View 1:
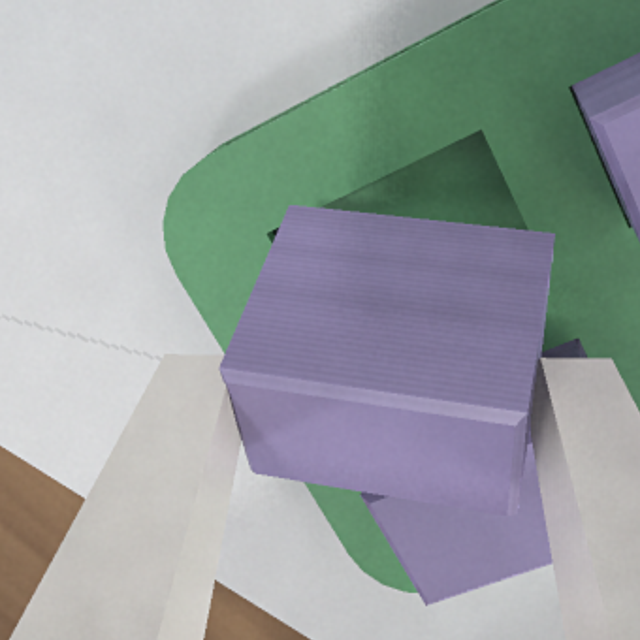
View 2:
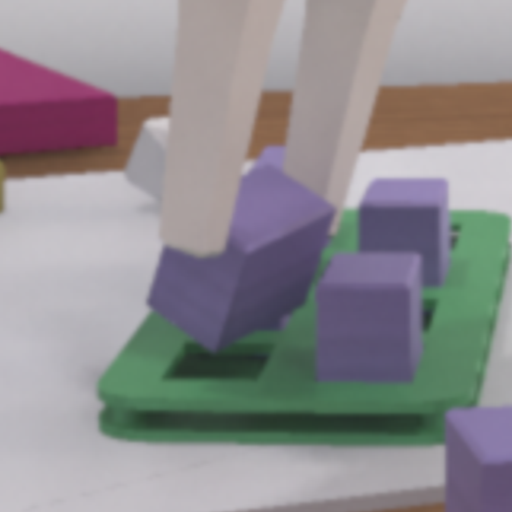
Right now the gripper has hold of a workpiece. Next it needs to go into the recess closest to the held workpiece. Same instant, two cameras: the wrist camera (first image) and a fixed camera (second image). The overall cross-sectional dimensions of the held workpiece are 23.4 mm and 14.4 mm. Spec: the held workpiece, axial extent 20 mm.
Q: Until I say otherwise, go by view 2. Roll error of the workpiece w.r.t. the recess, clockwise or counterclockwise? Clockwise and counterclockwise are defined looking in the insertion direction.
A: clockwise
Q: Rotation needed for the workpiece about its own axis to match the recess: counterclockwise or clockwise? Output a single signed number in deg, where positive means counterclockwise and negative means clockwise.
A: 28
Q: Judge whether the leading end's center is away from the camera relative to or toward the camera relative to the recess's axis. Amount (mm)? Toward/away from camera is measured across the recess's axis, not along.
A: 2.2 mm away
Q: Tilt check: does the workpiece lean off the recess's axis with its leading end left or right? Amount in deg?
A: 16° left
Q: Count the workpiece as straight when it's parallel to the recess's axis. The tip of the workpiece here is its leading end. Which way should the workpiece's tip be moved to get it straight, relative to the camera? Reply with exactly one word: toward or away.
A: toward
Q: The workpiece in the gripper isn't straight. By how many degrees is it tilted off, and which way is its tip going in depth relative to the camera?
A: 22°, tip away from the camera
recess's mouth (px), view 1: [403, 248]
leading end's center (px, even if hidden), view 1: [422, 271]
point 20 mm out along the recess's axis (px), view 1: [383, 326]
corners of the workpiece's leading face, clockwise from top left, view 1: [300, 206], [546, 232], [536, 331], [317, 303]
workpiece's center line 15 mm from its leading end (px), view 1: [387, 398]
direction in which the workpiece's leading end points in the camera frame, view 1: [0.23, -0.75, 0.62]
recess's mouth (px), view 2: [220, 361]
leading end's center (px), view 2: [224, 308]
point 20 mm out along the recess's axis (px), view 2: [217, 236]
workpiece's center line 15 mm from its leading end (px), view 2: [249, 231]
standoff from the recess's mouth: 7.9 mm
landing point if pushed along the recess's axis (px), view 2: [225, 357]
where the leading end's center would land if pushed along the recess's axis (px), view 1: [427, 244]
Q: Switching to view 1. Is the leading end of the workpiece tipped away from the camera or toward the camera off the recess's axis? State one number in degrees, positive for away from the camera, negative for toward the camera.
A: -26
